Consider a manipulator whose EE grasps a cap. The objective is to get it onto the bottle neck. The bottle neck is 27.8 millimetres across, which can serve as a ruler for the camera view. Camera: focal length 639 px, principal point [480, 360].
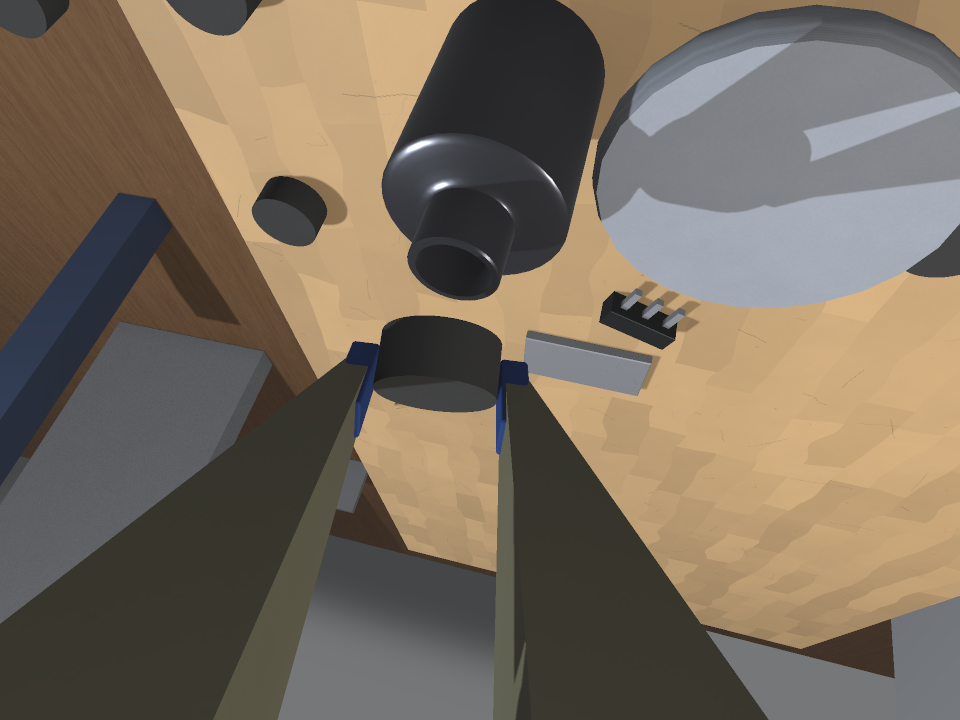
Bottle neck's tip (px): [452, 271]
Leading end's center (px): [442, 339]
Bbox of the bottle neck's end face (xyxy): [408, 240, 497, 300]
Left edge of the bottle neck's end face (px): [408, 256]
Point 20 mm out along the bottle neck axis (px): [433, 328]
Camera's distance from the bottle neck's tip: 18.5 cm
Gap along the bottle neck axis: 22 mm
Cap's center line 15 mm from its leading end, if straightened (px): [426, 386]
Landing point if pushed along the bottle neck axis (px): [464, 275]

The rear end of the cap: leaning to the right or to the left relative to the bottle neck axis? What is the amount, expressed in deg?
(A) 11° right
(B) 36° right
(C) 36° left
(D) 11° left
A

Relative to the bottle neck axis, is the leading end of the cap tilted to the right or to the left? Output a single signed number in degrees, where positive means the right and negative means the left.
-11

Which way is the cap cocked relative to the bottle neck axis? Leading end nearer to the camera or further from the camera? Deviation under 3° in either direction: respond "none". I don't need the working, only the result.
Nearer

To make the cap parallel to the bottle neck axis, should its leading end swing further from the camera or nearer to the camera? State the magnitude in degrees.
Further, 9°
